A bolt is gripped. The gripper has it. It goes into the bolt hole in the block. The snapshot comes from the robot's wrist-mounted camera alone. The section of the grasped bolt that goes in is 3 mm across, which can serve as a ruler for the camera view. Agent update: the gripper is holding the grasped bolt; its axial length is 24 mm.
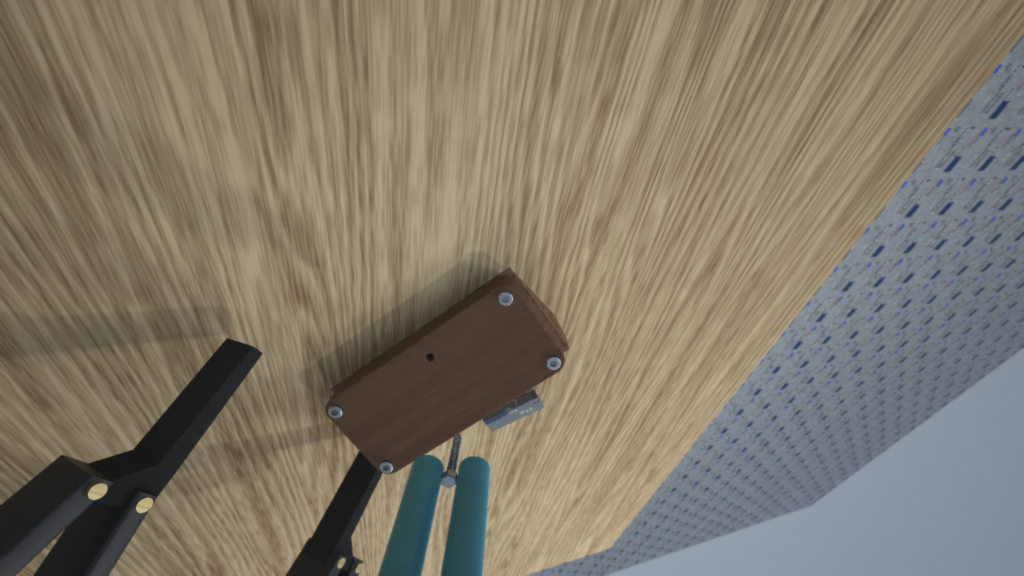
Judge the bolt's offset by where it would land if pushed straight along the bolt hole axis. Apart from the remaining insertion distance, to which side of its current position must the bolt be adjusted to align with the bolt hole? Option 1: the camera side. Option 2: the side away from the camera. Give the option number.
1
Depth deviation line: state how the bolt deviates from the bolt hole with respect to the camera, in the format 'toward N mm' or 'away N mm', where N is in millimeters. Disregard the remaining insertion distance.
away 6.5 mm
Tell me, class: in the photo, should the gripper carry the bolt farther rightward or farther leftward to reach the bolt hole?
It should carry it farther leftward.
